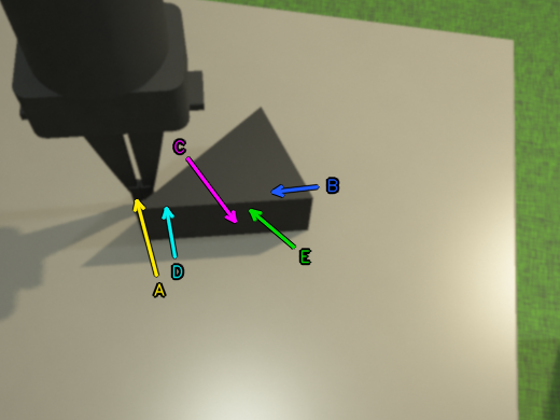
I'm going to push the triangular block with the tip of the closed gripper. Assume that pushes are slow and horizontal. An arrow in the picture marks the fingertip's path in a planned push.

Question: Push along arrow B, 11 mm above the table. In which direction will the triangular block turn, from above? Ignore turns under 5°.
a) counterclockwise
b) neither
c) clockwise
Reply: b
